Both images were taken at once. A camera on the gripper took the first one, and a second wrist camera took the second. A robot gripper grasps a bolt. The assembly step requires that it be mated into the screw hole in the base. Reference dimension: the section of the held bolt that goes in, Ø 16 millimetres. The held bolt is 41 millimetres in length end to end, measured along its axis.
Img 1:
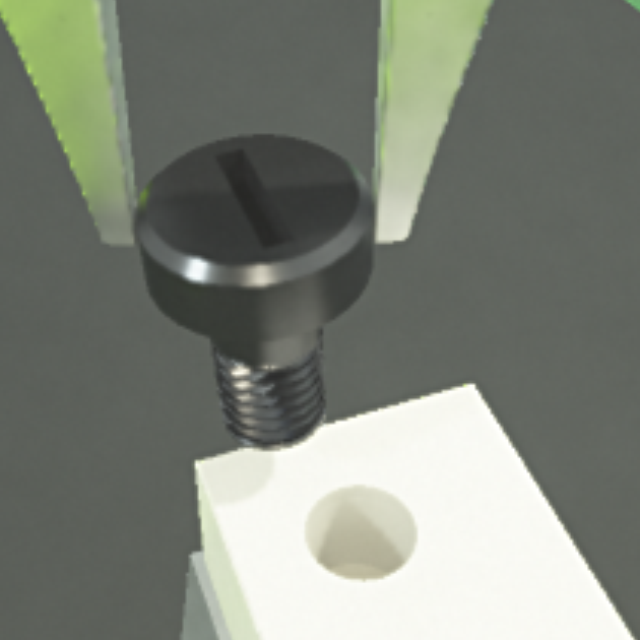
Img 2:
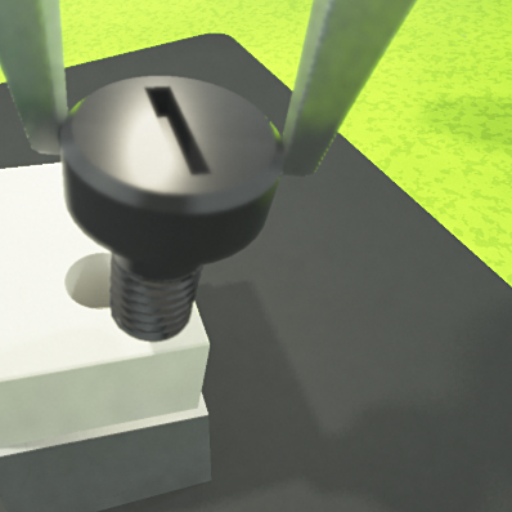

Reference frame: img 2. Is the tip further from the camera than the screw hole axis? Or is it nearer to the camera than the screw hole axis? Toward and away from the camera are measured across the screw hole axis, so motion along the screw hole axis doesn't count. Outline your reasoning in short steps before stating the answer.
Img 2: tip at (150, 307), screw hole at (101, 279)
Img 1: tip at (274, 412), screw hole at (360, 531)
Let g be the gap along the axis, d the offset away from img 2's camera, and s the offset to the right in img 2
s ≈ 10.1 mm
In img 2 it looks -6.0 mm out along the axis: 0.65 g + 0.76 d - 0.05 s = -6.0
In img 1 it looks 16.3 mm out along the axis: 0.57 g - 0.79 d - 0.22 s = 16.3
Solving: g = 10.3 mm, d = -16.0 mm
Final answer: Nearer
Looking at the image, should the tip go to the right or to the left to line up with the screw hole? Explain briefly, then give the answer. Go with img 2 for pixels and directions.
Tip at (150, 307), screw hole at (101, 279)
Gap along the axis ≈ 10.3 mm
Pushed straight in, it lands at (149, 338)
Its miss has a component of 47.0 px to the right
Scale that way ≈ 4.65 px/mm
Offset = 47.0 / 4.65 = 10.1 mm
Final answer: Left
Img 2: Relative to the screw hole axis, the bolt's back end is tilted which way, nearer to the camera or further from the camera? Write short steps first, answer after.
Tip at (150, 307)
30 mm back along its center line: (166, 188)
If it were straight, that would be at (156, 184)
The difference has a component of 4.0 px nearer to the camera
At about 4.24 px/mm, that's 4.0 / 4.24 = 0.9 mm
Its back end leans asin(0.9 / 30) = 2° that way, so its tip points further from the camera
Final answer: Nearer
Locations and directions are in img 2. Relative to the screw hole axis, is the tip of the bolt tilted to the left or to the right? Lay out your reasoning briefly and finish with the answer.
Tip at (150, 307)
30 mm back along its center line: (166, 188)
If it were straight, that would be at (156, 184)
The difference has a component of 9.3 px to the right
At about 6.67 px/mm, that's 9.3 / 6.67 = 1.4 mm
Its back end leans asin(1.4 / 30) = 3° that way, so its tip points to the left
Final answer: Left
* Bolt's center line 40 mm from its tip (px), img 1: (253, 202)
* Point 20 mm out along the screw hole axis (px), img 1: (365, 444)
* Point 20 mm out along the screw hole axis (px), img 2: (97, 213)
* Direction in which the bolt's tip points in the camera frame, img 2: [-0.07, 0.73, 0.68]
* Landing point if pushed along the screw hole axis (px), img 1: (275, 456)
